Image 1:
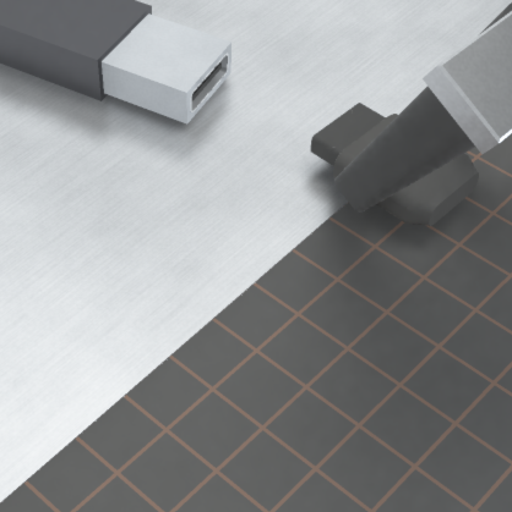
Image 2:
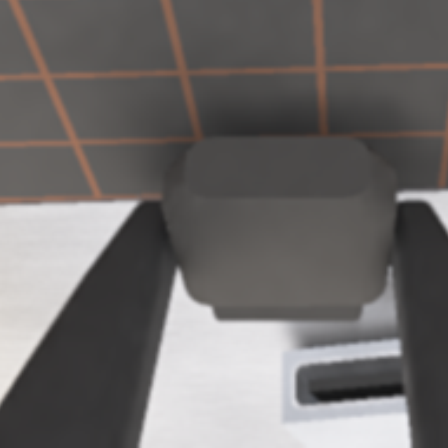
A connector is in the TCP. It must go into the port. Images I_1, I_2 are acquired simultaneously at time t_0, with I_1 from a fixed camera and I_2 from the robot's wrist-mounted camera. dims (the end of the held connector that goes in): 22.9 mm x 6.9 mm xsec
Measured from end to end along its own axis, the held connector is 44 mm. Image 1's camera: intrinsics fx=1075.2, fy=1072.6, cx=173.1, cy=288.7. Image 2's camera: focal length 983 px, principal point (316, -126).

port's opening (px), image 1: (209, 82)
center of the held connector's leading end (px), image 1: (335, 126)
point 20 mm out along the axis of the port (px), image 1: (266, 102)
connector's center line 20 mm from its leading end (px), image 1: (387, 158)
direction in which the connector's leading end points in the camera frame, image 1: [-0.70, -0.54, 0.47]
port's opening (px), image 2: (355, 379)
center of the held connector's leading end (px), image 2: (288, 299)
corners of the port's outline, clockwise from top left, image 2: (295, 364), (415, 352), (418, 395), (294, 407)
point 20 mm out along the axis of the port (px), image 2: (327, 345)
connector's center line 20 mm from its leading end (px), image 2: (284, 246)
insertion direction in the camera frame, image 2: [0.27, 0.66, 0.71]
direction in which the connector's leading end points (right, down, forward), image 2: [0.01, 0.69, 0.73]
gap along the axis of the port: 43 mm
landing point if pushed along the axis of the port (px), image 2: (355, 381)
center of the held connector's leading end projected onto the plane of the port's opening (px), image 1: (209, 82)
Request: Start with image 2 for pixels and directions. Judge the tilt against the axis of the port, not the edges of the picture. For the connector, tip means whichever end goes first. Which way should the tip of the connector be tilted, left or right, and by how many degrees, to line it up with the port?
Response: Right, 15 degrees
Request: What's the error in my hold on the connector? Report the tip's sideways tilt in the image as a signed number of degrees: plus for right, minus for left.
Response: -15°
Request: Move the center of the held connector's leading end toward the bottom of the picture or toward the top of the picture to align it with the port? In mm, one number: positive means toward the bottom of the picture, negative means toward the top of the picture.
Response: 0
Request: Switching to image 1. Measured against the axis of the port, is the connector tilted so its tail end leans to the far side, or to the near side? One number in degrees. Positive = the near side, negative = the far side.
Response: 11
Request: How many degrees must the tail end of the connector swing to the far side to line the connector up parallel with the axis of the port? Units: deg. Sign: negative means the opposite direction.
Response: 11
